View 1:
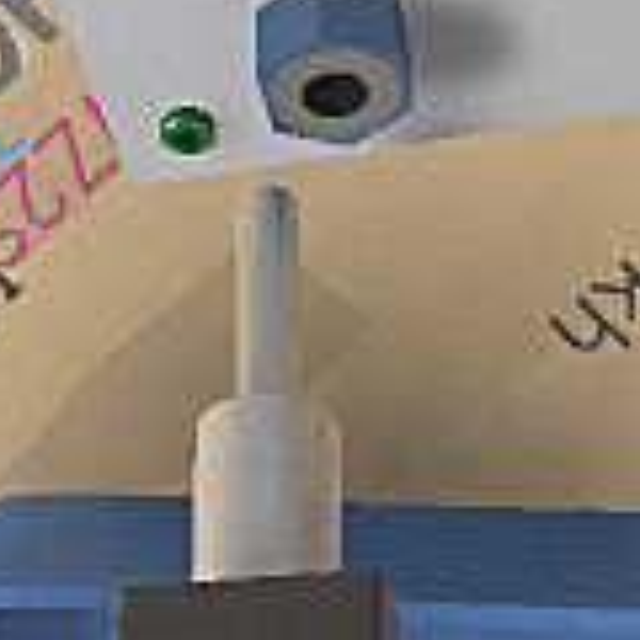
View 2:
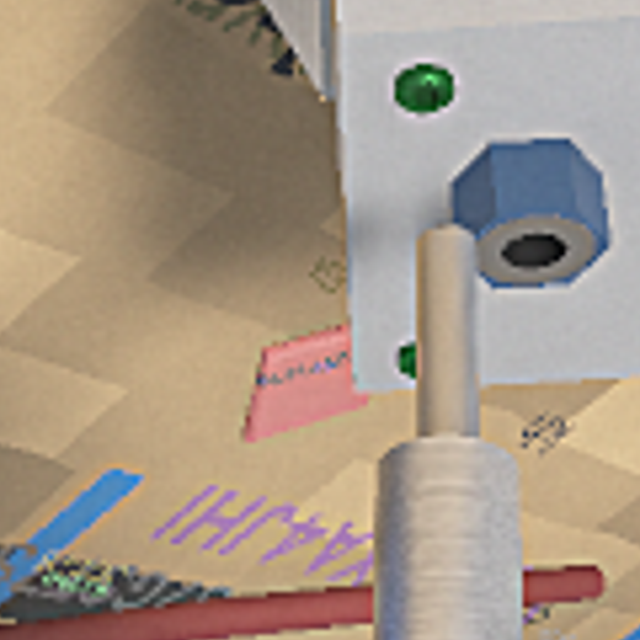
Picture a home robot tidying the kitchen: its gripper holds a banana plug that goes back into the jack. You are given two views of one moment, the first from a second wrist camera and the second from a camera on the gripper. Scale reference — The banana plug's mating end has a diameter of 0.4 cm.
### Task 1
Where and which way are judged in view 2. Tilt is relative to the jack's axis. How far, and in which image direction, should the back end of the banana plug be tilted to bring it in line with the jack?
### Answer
4° to the right

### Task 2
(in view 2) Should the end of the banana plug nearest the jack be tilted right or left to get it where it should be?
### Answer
left

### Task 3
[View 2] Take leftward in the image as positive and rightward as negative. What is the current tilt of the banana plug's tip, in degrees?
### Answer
-4°

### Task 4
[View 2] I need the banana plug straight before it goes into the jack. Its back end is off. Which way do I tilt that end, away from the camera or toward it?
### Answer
Away from the camera.

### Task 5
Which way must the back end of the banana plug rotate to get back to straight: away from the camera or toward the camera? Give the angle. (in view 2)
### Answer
Away from the camera, 2°

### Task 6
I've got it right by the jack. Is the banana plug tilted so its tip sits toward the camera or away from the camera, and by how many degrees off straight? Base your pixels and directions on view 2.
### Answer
Tip away from the camera, 2°

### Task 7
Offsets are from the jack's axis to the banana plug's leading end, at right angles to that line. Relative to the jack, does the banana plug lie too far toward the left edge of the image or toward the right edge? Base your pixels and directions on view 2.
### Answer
It lies too far toward the left edge.

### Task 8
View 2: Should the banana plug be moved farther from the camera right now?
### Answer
Yes

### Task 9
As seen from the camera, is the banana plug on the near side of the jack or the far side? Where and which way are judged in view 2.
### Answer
near

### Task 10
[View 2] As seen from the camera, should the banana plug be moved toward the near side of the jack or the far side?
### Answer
far
